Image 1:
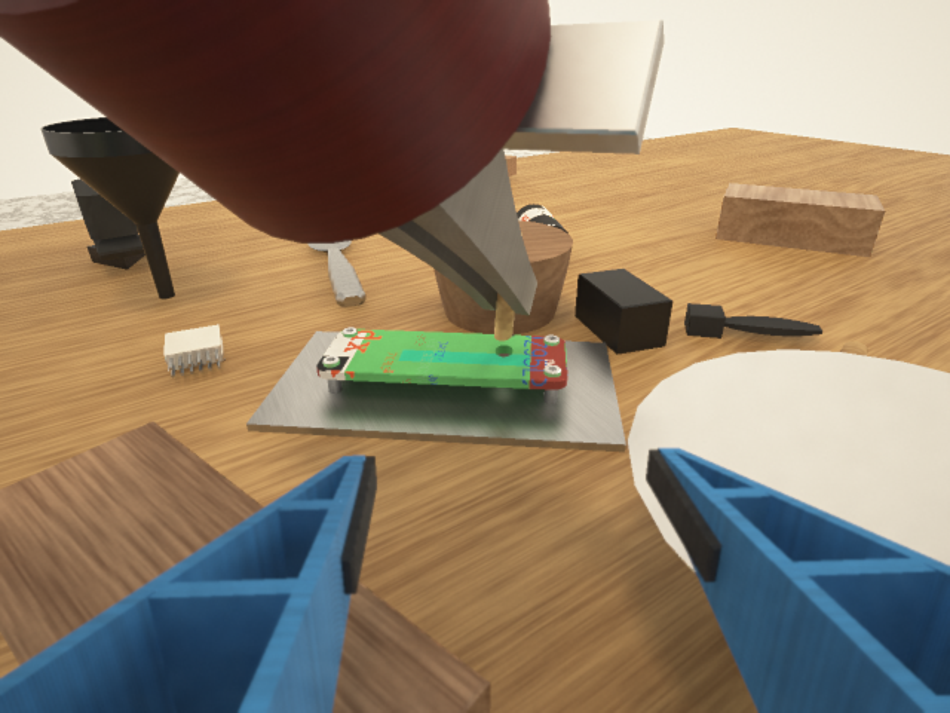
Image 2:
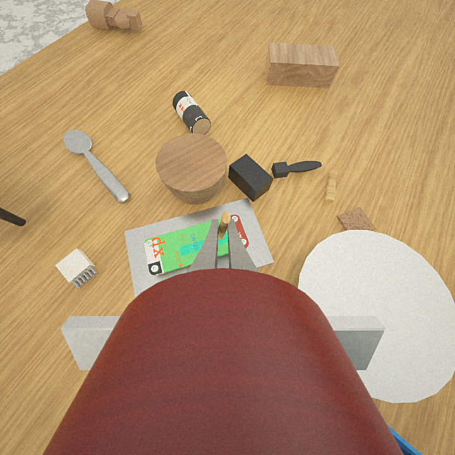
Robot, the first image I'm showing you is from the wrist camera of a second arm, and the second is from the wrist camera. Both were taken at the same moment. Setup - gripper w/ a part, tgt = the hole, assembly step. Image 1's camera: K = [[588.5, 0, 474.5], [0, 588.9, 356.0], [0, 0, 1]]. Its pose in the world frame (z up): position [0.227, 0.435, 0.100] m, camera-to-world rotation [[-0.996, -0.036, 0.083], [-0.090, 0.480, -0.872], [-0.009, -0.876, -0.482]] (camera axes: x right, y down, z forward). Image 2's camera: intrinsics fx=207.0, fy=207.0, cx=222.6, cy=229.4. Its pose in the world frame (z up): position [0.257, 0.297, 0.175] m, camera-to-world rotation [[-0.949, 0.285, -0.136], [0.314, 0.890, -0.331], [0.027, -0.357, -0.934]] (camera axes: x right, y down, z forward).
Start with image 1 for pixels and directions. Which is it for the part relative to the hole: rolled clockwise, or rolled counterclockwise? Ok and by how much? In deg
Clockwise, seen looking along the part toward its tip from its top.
18 deg clockwise
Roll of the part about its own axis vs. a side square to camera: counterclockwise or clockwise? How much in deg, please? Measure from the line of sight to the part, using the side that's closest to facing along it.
Unclear from this view: probably between 30 deg clockwise and 2 deg clockwise. A closer look or another angle would help.
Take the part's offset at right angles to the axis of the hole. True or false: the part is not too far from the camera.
True
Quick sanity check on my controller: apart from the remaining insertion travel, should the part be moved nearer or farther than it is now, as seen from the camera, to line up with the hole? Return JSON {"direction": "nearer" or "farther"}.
{"direction": "farther"}
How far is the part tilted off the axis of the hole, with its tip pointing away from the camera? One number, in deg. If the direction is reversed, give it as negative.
3
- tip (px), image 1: (503, 335)
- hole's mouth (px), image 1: (504, 350)
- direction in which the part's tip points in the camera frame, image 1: [-0.06, 0.85, 0.53]
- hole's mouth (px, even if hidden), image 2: (219, 232)
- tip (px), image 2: (220, 234)
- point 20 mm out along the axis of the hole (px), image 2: (219, 224)
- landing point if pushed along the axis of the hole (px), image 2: (220, 237)
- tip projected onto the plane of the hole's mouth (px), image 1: (502, 357)
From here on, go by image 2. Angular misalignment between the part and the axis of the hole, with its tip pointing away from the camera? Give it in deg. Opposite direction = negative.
1
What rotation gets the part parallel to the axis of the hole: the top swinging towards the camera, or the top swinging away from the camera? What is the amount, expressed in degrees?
1 deg away
